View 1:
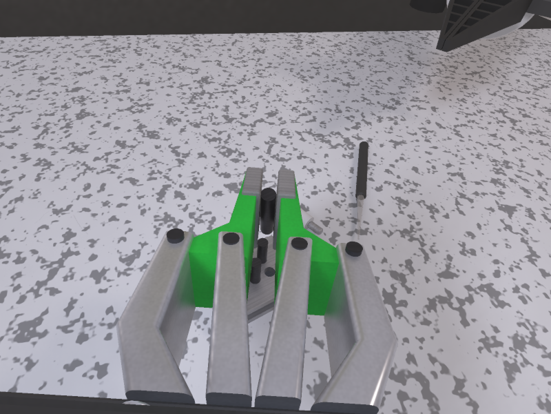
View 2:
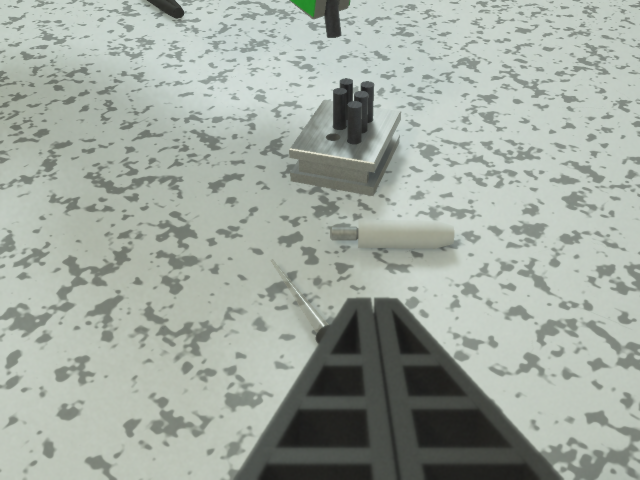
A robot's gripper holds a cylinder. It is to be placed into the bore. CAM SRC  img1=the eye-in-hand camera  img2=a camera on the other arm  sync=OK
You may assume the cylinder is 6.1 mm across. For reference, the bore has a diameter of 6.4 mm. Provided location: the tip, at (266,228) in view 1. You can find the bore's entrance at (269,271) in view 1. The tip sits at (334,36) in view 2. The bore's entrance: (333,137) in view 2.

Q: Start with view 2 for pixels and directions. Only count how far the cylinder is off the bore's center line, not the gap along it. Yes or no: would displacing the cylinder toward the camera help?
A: Yes
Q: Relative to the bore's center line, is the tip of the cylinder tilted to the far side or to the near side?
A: Near side
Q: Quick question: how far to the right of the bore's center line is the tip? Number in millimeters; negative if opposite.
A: 1
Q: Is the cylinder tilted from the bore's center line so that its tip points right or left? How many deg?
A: 6.7 deg right
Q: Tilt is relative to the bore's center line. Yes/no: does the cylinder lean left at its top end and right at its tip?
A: yes
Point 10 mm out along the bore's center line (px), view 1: (270,262)
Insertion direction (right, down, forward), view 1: [-0.07, 0.67, 0.74]
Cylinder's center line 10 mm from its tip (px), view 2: (331,11)
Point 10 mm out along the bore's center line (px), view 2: (333,116)
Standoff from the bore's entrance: 44 mm
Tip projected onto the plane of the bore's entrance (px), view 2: (334,131)
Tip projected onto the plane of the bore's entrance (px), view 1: (263,276)
